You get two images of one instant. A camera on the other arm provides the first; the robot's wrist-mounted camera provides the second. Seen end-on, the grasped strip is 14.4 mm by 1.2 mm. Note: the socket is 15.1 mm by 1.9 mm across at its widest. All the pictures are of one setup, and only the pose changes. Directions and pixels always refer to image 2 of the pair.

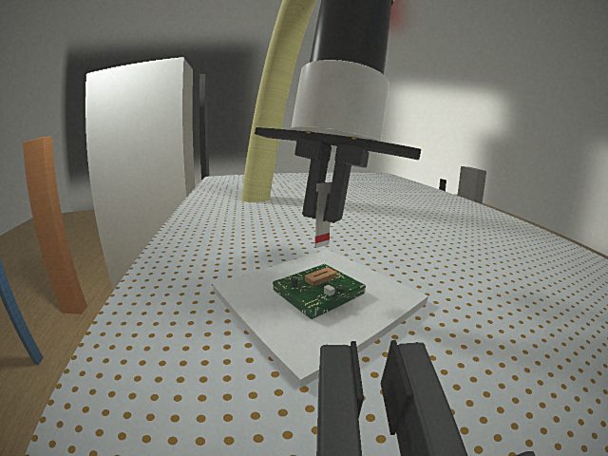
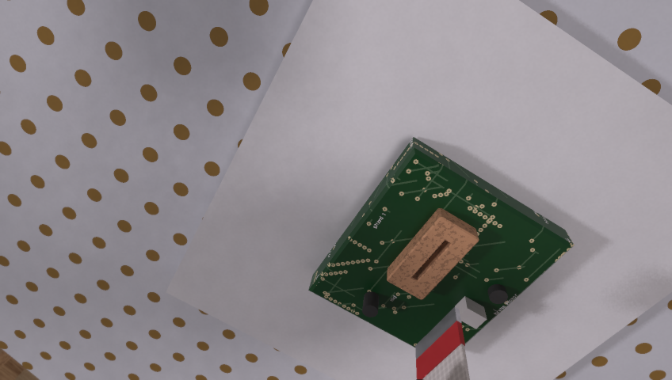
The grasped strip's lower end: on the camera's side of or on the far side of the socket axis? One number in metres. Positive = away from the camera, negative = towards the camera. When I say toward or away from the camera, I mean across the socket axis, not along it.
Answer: -0.0003

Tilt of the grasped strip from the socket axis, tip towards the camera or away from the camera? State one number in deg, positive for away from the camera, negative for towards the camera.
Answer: -0.3

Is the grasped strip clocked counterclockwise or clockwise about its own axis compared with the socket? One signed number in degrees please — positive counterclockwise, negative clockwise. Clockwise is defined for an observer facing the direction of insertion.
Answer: 0.0

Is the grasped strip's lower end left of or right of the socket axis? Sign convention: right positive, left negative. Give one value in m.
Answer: -0.0001
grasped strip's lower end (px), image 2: (436, 328)

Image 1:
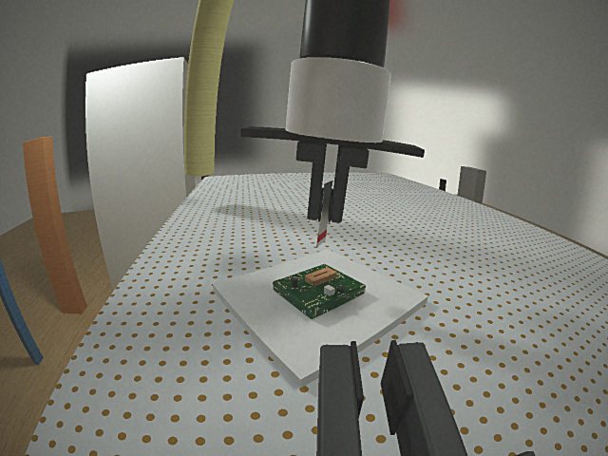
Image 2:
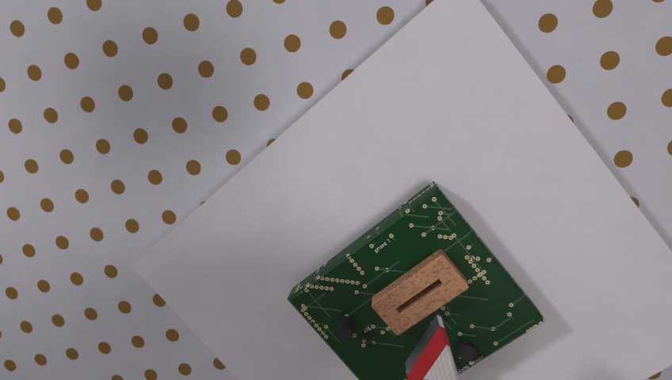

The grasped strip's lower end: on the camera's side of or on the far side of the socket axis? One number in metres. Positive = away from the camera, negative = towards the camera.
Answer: -0.0026

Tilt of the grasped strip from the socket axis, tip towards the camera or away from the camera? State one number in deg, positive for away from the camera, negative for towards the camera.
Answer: -6.2

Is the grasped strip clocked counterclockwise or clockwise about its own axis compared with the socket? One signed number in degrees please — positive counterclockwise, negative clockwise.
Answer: +23.6

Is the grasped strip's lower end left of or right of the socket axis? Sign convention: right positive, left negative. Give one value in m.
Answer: -0.0005
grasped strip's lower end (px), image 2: (422, 340)

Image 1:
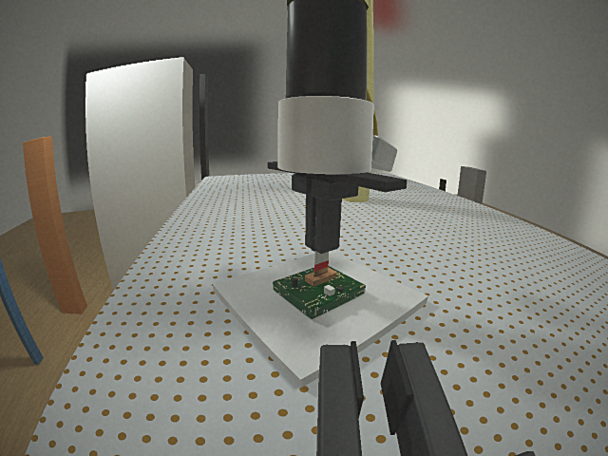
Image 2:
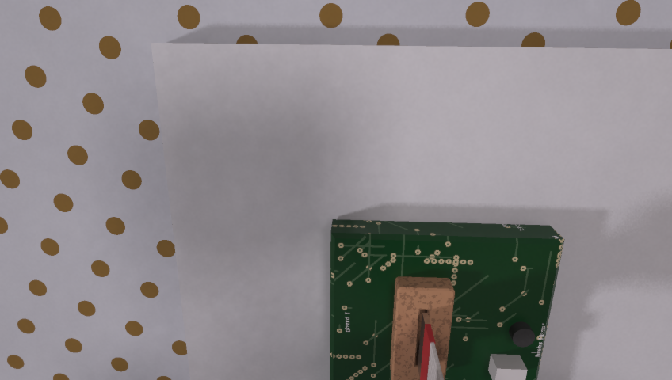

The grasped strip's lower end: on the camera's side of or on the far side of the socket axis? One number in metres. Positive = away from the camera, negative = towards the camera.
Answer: 0.0000

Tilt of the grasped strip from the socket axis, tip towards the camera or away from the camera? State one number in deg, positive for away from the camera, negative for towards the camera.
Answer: 0.0

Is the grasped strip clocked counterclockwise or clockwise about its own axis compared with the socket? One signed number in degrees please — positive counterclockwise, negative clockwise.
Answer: 0.0

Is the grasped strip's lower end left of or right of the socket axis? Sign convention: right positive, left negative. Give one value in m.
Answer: 0.0000
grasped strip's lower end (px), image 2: (422, 340)

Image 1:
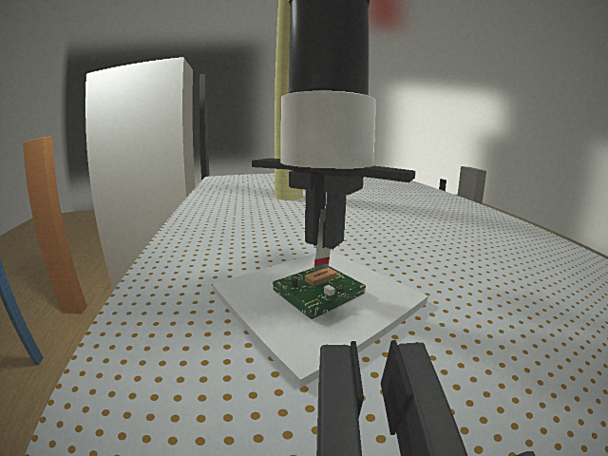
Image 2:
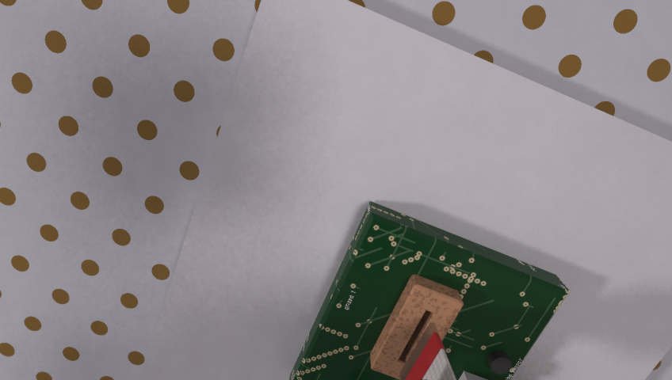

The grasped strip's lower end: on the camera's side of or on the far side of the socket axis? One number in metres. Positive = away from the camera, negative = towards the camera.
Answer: -0.0002

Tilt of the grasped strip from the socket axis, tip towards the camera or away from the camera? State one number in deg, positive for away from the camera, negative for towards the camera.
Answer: +5.2

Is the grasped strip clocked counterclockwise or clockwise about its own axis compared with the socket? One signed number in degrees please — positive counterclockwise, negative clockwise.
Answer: -4.2

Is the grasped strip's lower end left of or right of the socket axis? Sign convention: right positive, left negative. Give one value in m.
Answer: -0.0003
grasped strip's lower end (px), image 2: (416, 348)
